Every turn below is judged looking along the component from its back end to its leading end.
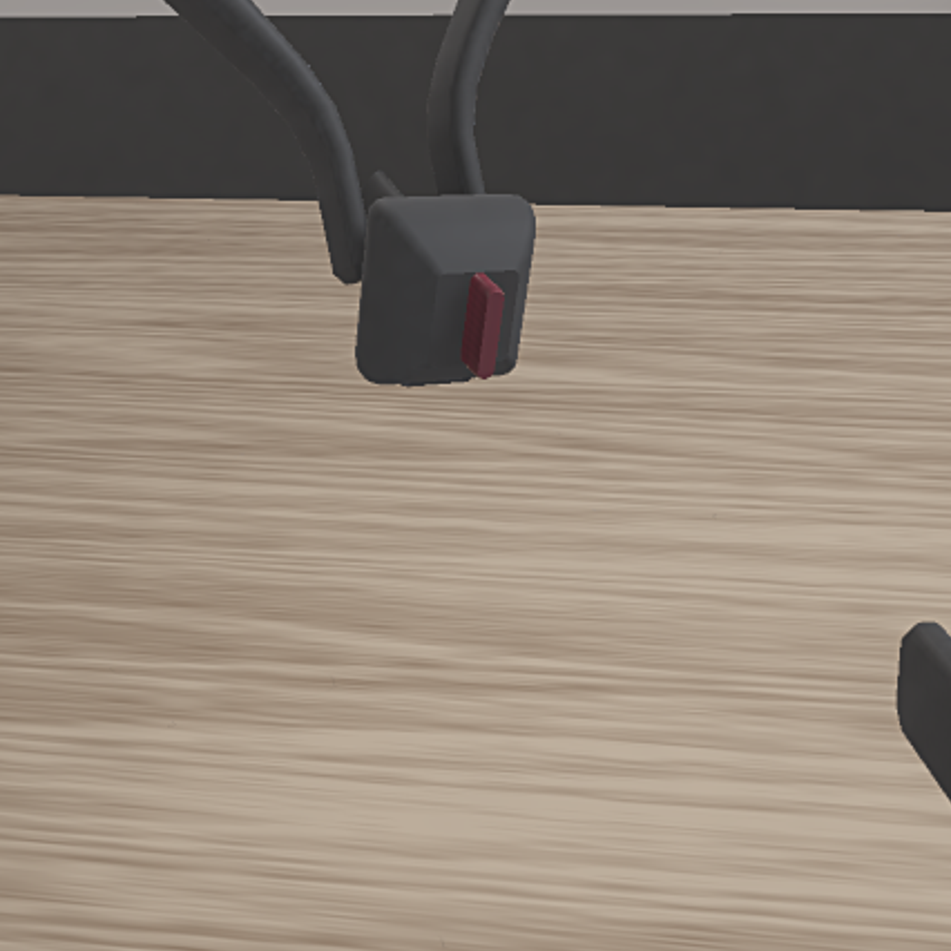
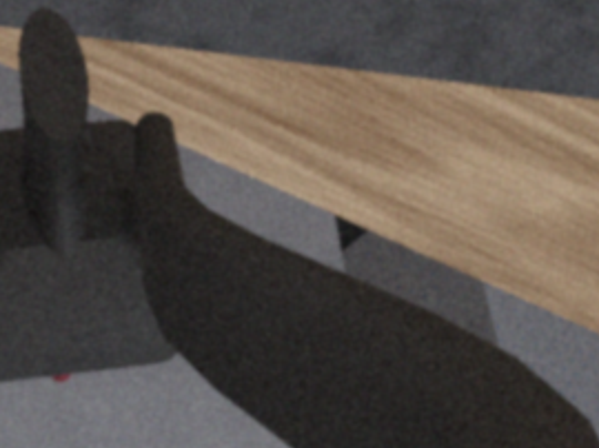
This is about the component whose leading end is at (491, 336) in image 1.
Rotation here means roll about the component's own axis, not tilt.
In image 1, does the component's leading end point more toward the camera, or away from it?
toward
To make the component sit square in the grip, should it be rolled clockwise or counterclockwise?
clockwise
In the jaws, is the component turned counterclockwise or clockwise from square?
counterclockwise
